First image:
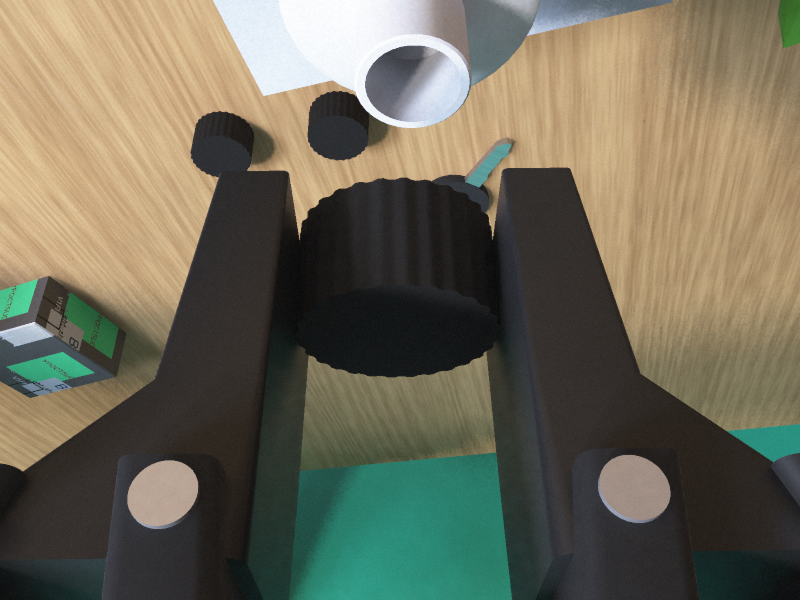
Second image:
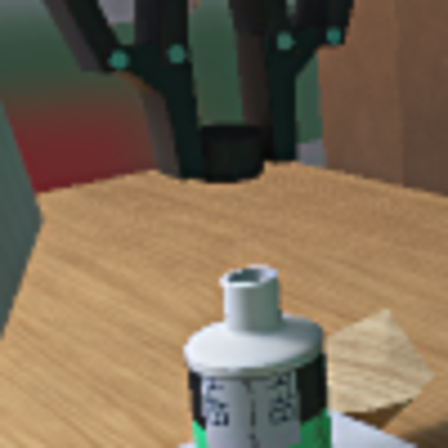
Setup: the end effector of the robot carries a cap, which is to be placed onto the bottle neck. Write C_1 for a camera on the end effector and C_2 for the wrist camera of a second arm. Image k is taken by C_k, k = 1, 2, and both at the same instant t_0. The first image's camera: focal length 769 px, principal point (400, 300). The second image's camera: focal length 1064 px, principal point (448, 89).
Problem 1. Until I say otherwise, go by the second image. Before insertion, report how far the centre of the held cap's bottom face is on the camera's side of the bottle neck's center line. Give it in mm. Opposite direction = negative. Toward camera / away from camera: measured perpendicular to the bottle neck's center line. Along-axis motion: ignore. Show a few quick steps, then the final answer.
The second image: leading end at (227, 173), bottle neck at (250, 275)
The first image: leading end at (395, 237), bottle neck at (413, 85)
Let g be the gap along the axis, d the offset away from the second image's camera, and s the offset to the right in the second image
s ≈ -3.9 mm
In the second image it looks 29.5 mm out along the axis: 0.95 g + 0.31 d = 29.5
In the first image it looks 15.8 mm out along the axis: 0.64 g - 0.71 d + 0.28 s = 15.8
Solving: g = 30.0 mm, d = 3.2 mm
=> -3.2

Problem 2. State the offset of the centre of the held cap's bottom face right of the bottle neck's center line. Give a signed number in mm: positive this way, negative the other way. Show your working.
Leading end at (227, 173), bottle neck at (250, 275)
Gap along the axis ≈ 30.0 mm
Pushed straight on, it lands at (236, 273)
Its miss has a component of 13.9 px left
Scale that way ≈ 3.53 px/mm
Offset = 13.9 / 3.53 = 3.9 mm
=> -3.9

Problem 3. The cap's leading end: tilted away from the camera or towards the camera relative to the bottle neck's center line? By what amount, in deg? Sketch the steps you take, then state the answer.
If it were straight, the cap would be seen about 77° from end-on
It's seen about 73° from end-on
Its rear end leans 77 - 73 = 4° towards the camera, so its leading end points away from the camera
=> away, 4°

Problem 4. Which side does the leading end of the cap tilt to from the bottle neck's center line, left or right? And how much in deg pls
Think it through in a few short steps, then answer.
Leading end at (227, 173)
10 mm back along its center line: (225, 139)
If it were straight, that would be at (224, 138)
The difference has a component of 1.2 px right
At about 3.6 px/mm, that's 1.2 / 3.6 = 0.3 mm
Its rear end leans asin(0.3 / 10) = 2° that way, so its leading end points left
=> left, 2°
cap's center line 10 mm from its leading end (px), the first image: (397, 318)
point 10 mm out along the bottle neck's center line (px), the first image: (415, 137)
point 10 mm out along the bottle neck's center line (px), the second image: (247, 242)
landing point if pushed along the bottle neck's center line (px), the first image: (393, 59)
